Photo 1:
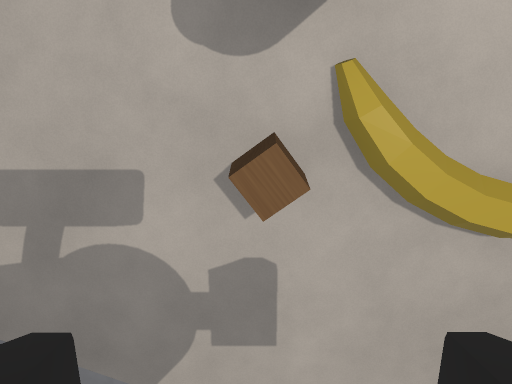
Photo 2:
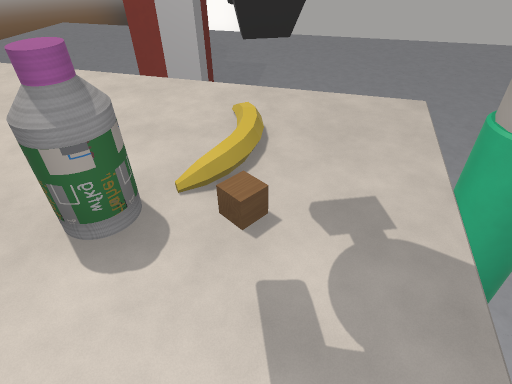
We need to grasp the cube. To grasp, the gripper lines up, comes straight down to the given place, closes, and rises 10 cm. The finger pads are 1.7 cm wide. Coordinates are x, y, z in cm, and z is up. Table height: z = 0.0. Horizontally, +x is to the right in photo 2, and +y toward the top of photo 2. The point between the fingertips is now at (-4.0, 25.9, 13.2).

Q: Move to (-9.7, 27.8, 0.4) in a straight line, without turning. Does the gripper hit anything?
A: Yes.
